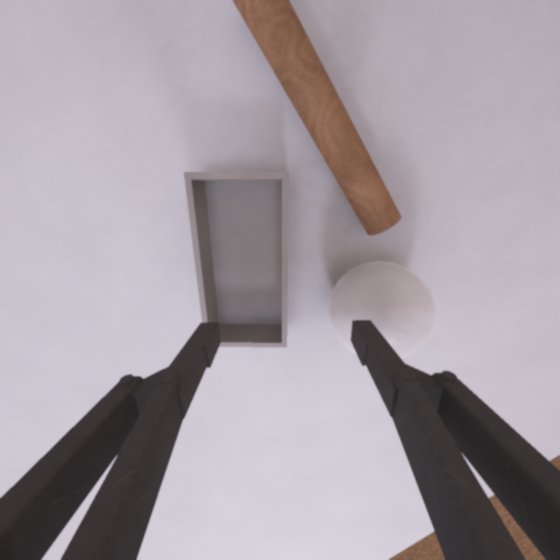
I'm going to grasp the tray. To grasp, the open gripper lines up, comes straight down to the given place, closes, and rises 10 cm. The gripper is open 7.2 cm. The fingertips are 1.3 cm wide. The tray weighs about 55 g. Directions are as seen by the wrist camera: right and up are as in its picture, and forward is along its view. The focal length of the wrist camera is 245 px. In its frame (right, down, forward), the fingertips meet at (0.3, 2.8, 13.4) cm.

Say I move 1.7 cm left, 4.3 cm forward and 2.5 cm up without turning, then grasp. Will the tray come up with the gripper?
No

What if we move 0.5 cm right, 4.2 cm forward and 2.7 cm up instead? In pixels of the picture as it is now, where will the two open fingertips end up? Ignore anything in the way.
(240, 282) and (340, 280)

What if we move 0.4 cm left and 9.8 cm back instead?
(35, 472) and (523, 470)

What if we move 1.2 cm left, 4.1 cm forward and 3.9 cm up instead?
(217, 266) and (317, 264)

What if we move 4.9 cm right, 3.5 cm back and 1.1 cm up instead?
(318, 324) and (497, 321)

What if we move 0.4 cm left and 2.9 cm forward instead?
(224, 323) and (332, 321)

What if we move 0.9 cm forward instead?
(223, 329) and (346, 327)

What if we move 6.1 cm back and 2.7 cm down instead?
(169, 465) and (411, 464)
